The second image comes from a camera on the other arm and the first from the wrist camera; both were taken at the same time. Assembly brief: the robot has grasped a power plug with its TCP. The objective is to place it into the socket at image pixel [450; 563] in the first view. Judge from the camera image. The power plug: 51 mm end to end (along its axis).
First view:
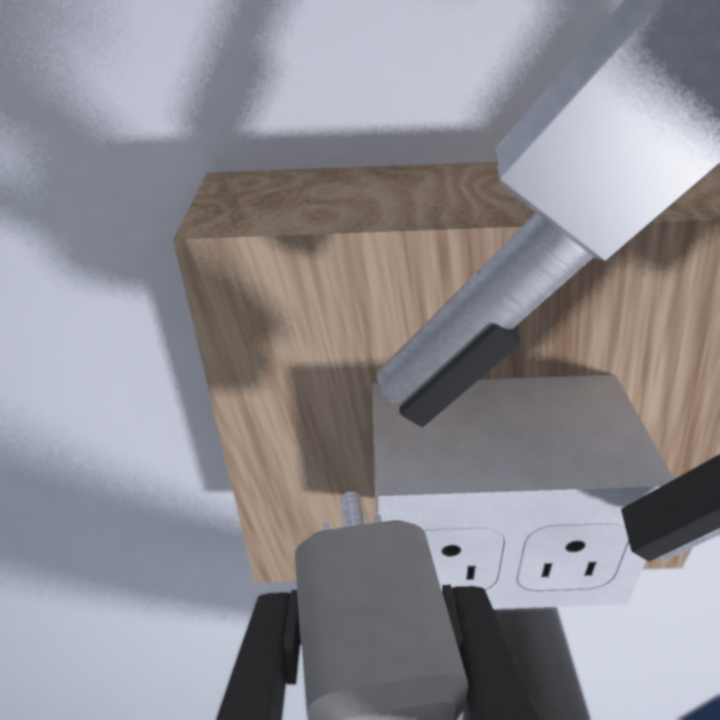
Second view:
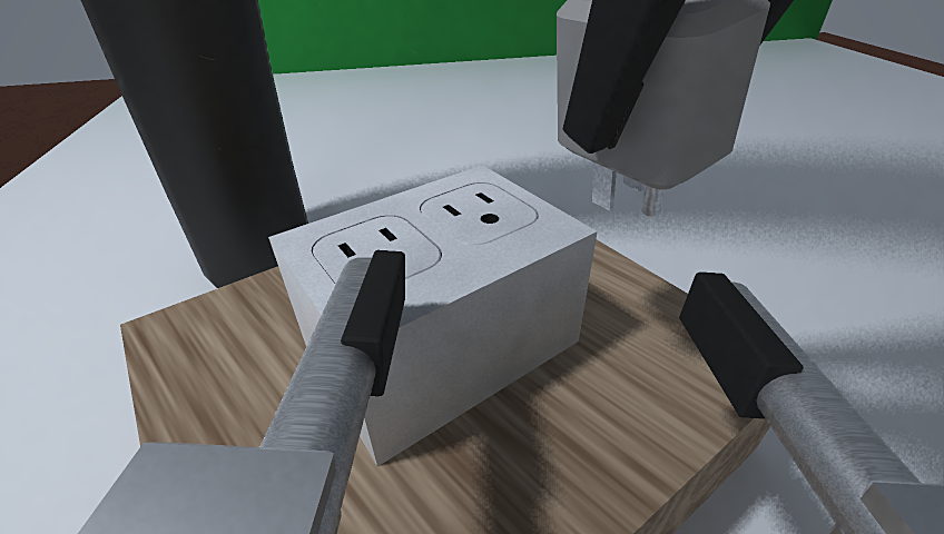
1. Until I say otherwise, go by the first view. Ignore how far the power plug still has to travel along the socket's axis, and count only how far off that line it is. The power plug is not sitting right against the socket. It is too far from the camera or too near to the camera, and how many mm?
Too near to the camera, by 36.9 mm.
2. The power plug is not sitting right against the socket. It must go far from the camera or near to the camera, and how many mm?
Far from the camera, by 36.9 mm.
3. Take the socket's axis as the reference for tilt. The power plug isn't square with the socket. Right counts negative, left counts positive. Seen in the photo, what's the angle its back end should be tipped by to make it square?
7°
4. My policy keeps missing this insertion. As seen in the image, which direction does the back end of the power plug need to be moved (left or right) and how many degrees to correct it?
Left, 7 degrees
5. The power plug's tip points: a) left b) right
a
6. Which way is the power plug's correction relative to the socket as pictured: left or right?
Right
